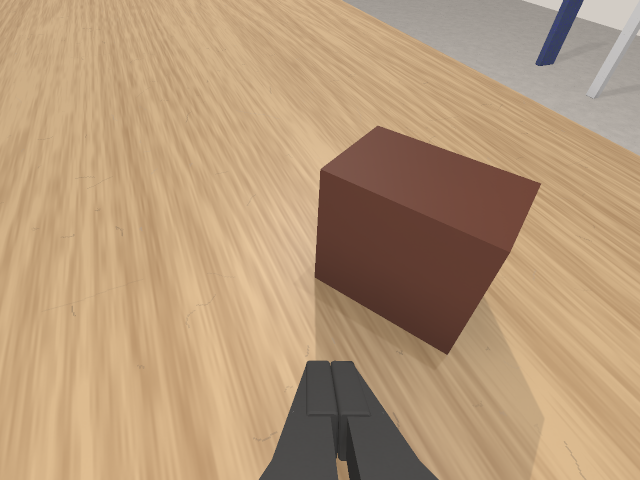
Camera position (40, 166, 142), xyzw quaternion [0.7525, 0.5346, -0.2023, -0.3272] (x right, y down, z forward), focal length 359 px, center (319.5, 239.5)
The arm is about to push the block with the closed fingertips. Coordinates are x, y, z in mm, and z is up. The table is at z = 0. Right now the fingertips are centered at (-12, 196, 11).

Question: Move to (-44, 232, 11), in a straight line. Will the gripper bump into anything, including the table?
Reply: Yes.
